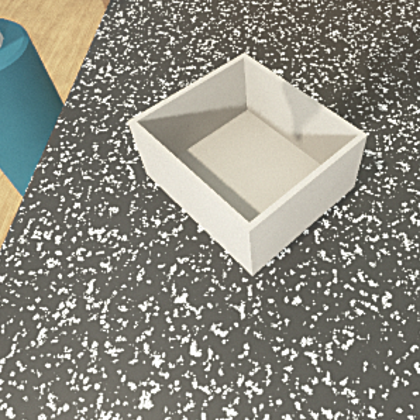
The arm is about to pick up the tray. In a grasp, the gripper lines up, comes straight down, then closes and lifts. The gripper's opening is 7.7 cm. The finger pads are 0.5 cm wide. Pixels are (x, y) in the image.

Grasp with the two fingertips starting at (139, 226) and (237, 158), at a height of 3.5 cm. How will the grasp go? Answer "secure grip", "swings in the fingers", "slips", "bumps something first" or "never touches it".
secure grip
